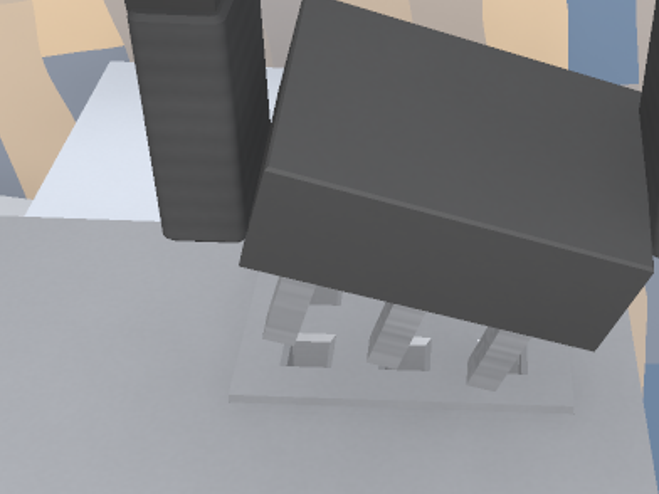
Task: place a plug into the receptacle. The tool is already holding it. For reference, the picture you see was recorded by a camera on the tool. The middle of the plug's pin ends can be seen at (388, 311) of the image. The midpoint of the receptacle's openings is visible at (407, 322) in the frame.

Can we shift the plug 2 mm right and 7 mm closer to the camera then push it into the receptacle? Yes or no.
No. That move goes the wrong way. Swing the plug's back end 16° left and 15° farther from the camera, pivoting on its leading end. Move the plug 2 mm right and 7 mm farther from the camera. Then push it straight in.
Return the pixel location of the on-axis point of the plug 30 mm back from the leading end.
(468, 139)
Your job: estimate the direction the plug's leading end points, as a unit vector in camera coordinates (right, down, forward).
[-0.32, 0.56, 0.76]
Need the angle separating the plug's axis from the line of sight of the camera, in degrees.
38°
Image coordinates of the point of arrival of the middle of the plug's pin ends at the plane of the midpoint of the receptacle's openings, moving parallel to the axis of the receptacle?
(388, 361)
